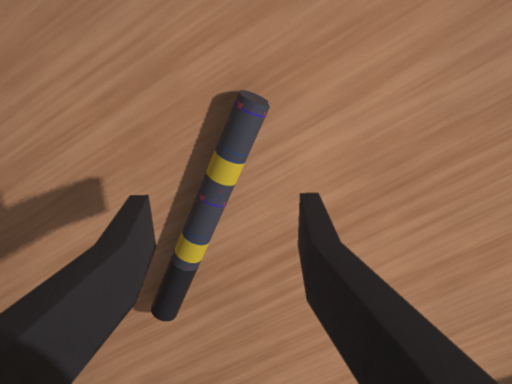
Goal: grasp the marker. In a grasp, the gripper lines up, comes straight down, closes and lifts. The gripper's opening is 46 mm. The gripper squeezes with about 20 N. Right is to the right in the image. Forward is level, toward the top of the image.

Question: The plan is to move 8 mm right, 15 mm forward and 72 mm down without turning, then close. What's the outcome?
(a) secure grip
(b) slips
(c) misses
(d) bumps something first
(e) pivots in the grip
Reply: b

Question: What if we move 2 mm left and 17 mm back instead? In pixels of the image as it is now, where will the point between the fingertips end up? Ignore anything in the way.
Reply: (221, 264)

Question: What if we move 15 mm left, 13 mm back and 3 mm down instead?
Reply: (184, 249)

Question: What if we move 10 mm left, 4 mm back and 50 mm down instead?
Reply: (209, 167)

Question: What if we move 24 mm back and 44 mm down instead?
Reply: (233, 215)
